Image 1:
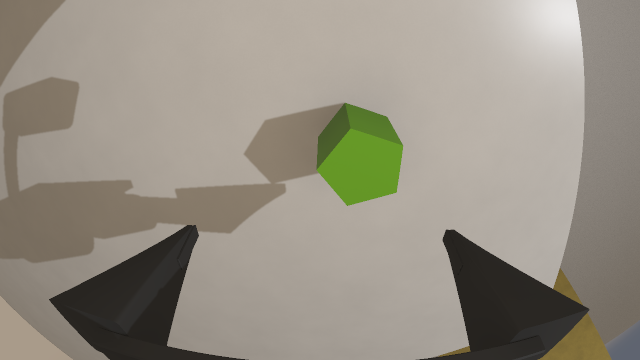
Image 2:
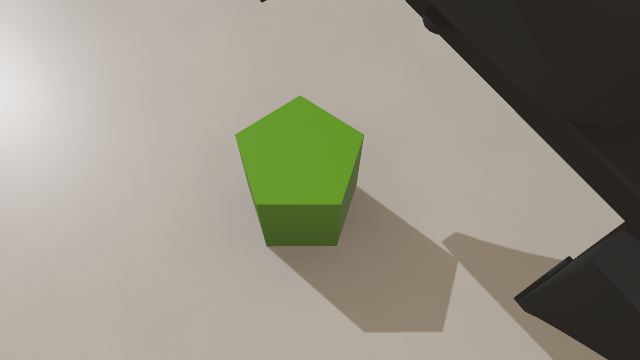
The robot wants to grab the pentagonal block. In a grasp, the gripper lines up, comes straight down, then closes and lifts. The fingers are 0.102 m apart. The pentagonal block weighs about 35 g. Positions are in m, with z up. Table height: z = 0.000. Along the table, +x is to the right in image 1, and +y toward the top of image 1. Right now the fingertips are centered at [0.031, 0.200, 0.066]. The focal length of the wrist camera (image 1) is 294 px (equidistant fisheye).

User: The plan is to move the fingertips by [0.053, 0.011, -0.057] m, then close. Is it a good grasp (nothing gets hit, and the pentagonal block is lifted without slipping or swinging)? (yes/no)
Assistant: no

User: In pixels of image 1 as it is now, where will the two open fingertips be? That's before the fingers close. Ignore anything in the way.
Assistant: [326, 145] and [495, 152]
